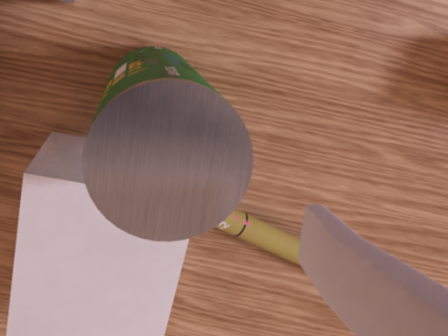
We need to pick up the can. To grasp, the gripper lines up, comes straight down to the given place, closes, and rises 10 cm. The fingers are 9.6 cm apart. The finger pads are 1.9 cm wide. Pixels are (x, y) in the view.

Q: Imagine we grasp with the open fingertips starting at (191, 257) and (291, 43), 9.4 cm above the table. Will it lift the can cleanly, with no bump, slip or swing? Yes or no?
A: No
